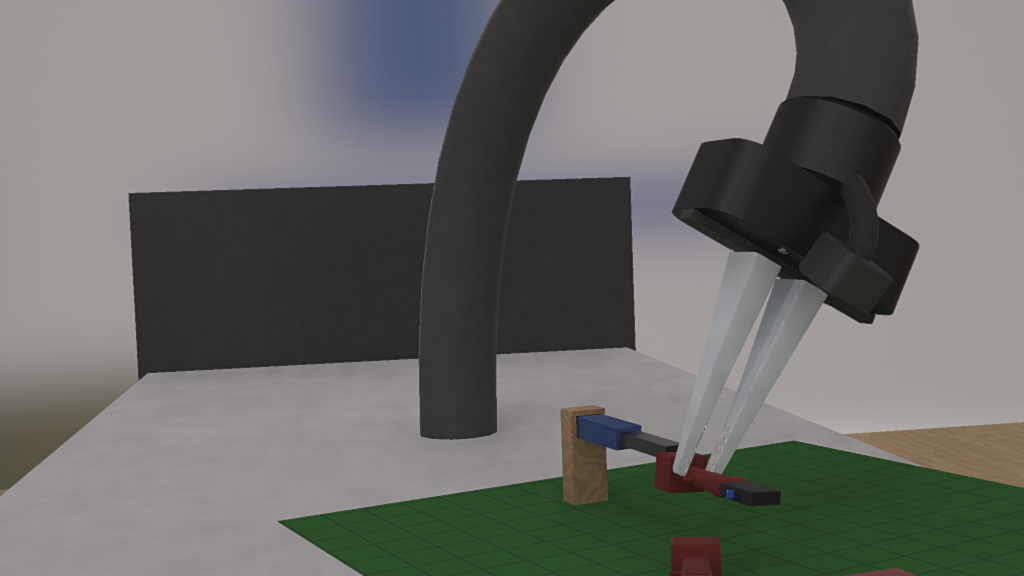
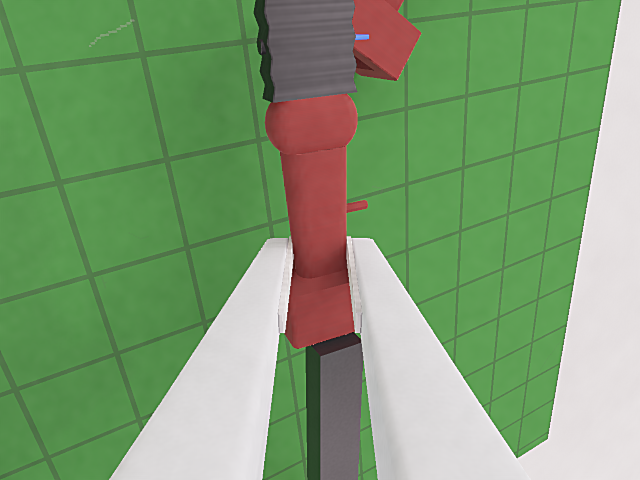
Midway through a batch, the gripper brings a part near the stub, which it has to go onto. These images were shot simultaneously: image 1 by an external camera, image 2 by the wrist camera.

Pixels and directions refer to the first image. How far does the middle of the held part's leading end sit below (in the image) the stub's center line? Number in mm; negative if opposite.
9.2

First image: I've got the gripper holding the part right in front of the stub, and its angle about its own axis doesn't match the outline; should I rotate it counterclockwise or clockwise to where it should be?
Rotate it 5° counterclockwise.

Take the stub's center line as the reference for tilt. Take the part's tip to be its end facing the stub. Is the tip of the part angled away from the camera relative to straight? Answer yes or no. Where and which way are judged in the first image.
no

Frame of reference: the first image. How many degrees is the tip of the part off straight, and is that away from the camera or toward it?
3°, toward the camera

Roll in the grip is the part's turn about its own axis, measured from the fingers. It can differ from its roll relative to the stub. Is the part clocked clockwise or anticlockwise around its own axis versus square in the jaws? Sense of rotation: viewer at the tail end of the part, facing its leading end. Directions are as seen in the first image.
anticlockwise
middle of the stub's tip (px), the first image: [675, 452]
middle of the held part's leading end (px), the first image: [673, 469]
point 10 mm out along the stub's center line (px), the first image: [685, 455]
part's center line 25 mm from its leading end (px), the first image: [700, 478]
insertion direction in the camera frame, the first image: [-0.40, -0.04, 0.92]
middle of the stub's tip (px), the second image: [334, 340]
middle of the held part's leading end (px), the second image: [324, 316]
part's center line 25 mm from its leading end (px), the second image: [318, 226]
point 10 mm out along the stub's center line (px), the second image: [335, 304]
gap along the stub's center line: 0.9 mm
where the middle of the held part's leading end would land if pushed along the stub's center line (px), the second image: [324, 319]
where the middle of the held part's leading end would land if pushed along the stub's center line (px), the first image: [672, 469]
